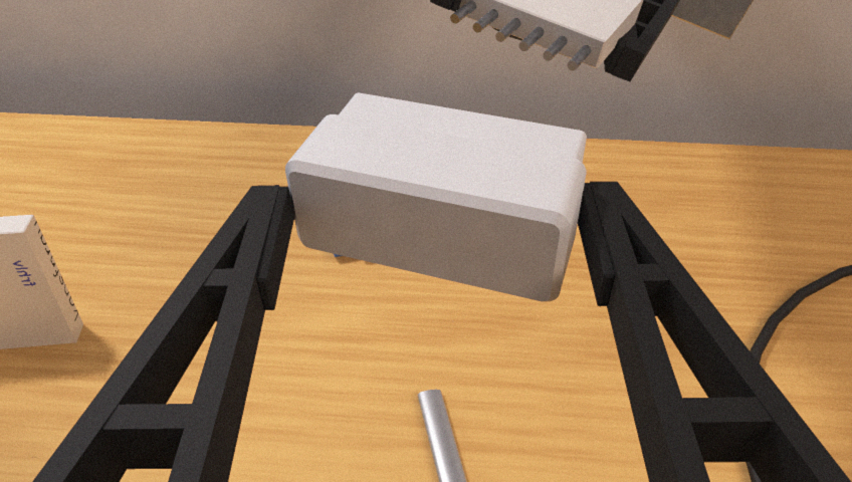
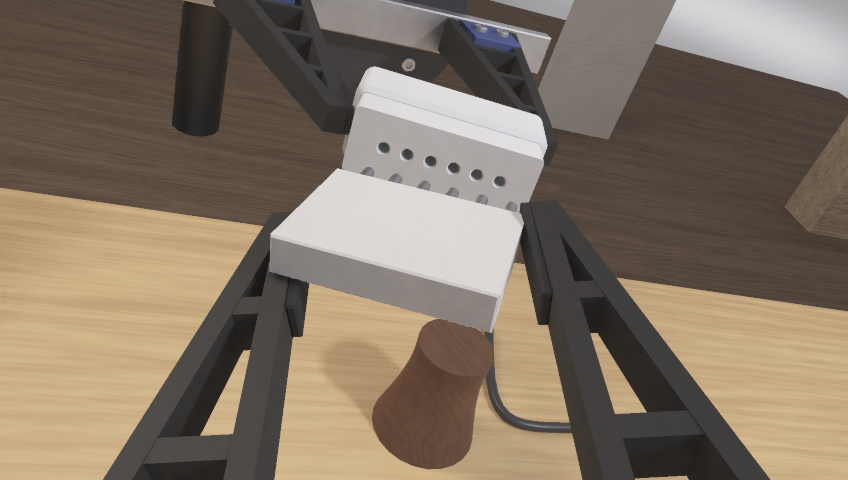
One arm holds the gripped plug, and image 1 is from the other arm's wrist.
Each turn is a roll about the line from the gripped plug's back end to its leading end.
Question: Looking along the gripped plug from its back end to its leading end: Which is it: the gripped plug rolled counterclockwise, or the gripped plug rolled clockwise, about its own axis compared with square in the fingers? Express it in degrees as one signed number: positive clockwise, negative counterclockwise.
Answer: +10
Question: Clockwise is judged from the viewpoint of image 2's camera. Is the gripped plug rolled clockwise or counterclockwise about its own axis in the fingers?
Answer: clockwise
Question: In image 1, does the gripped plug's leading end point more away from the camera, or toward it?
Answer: toward
